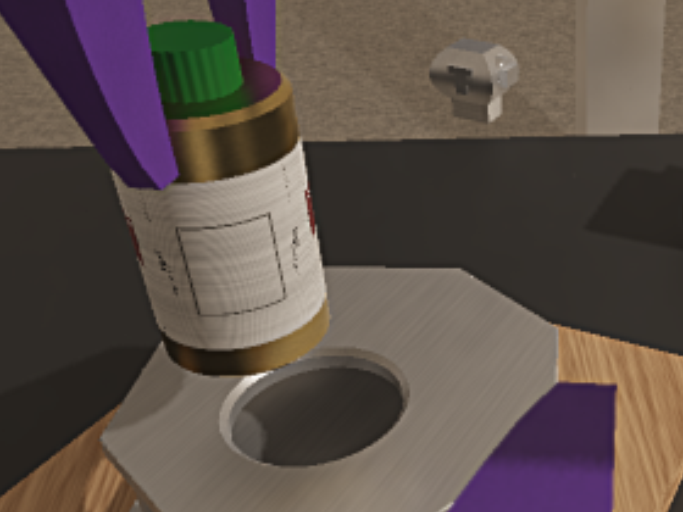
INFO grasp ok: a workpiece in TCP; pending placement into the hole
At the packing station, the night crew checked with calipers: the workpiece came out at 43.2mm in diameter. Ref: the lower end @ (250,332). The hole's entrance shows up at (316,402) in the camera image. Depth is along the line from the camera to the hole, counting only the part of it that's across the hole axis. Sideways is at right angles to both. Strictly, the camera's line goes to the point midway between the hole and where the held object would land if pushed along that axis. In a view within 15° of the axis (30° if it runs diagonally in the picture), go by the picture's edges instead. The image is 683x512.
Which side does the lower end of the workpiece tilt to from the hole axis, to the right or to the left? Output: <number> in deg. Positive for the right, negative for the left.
-1
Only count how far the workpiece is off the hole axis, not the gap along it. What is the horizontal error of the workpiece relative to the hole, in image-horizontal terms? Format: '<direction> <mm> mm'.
left 13.2 mm
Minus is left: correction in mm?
13.2 mm
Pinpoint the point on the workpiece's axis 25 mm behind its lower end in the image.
(233,258)
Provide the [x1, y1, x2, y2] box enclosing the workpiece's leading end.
[174, 292, 323, 377]
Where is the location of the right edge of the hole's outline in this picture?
(400,381)
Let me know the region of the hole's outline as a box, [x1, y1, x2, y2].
[226, 350, 402, 462]
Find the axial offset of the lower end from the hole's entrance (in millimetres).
26.8
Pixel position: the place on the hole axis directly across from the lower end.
(302,330)
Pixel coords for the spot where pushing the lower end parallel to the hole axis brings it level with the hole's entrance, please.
(268,404)
